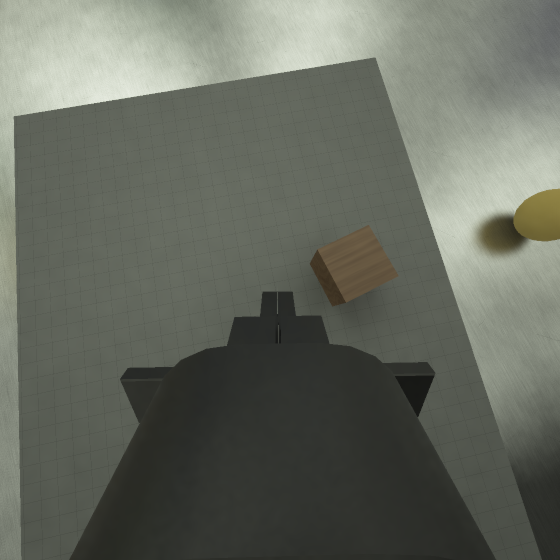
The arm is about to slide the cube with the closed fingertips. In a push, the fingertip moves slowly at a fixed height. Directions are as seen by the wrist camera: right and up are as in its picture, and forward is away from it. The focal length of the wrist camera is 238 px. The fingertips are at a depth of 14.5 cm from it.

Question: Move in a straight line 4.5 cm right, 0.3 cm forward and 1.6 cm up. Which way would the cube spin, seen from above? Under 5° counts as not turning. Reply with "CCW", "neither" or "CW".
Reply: CCW

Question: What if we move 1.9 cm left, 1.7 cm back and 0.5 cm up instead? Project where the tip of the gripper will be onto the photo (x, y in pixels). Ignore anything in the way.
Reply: [242, 296]

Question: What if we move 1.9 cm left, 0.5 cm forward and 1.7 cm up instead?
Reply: [247, 275]

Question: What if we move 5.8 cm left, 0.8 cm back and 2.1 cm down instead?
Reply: [176, 341]

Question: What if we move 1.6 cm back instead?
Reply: [277, 306]

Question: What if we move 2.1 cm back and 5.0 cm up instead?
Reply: [277, 211]

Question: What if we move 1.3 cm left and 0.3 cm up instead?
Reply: [256, 298]

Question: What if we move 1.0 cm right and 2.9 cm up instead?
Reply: [293, 254]
